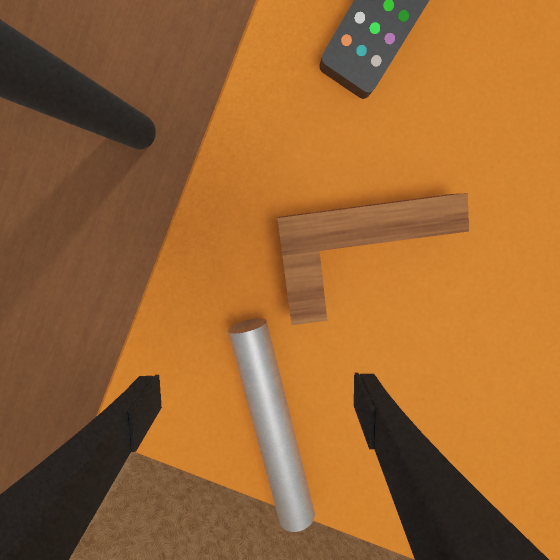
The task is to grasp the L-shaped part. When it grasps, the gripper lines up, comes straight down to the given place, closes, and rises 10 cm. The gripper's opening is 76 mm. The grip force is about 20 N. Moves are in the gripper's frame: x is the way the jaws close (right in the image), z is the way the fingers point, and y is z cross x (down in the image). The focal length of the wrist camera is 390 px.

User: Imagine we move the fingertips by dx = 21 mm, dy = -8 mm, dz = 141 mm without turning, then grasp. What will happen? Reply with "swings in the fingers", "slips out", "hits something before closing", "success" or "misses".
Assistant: success

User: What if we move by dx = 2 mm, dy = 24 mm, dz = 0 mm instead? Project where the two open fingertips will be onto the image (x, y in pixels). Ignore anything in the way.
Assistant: [170, 446] and [357, 444]

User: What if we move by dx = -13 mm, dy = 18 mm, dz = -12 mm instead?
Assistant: [118, 453] and [322, 451]

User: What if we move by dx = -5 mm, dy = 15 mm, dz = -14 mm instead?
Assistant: [139, 445] and [346, 443]

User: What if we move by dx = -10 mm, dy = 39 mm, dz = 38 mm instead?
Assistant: [168, 426] and [317, 425]

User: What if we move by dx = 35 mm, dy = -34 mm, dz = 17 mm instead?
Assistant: [250, 296] and [431, 294]

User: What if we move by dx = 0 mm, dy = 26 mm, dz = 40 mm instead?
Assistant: [188, 400] and [337, 399]

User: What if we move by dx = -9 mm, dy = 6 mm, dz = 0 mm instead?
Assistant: [138, 404] and [329, 402]
